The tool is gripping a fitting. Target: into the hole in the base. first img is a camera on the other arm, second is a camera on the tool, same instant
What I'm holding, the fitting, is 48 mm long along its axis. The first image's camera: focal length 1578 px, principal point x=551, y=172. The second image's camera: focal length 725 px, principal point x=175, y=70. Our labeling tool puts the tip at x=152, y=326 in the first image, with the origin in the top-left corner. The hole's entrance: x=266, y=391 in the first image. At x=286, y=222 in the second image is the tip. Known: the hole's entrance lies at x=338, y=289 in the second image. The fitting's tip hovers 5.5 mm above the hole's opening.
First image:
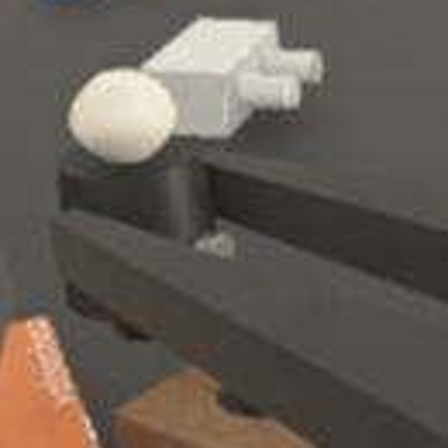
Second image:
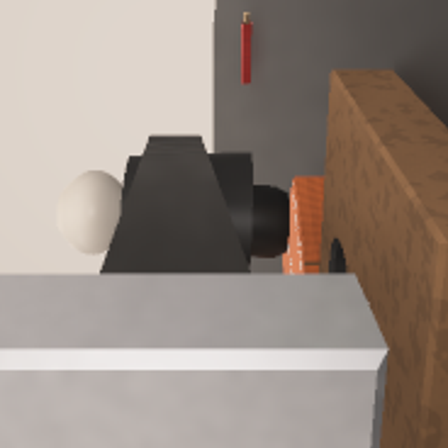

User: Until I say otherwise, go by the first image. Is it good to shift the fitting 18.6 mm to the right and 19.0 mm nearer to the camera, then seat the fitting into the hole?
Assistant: Not yet. Swing the fitting's rear end 3° nearer to the camera, pivoting on its tip. Then make that move, and push it straight in.
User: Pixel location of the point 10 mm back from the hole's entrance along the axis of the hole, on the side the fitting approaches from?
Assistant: x=261, y=342
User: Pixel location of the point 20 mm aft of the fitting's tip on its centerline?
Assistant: x=138, y=226
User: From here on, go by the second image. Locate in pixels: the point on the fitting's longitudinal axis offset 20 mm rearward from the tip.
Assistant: x=191, y=217
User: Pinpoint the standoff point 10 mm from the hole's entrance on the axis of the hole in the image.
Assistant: x=280, y=288
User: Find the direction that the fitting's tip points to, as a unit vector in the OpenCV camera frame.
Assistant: [1.00, 0.04, -0.06]
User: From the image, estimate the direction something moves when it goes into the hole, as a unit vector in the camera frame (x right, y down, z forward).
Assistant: [1.00, 0.00, -0.02]
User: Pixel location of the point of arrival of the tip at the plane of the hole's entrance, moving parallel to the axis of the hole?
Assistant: x=313, y=222
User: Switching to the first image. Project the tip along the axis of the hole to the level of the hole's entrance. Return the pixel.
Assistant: x=155, y=352
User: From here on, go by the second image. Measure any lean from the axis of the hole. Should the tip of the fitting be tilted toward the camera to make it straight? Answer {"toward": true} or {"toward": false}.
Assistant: {"toward": false}
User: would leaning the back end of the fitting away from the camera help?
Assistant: no
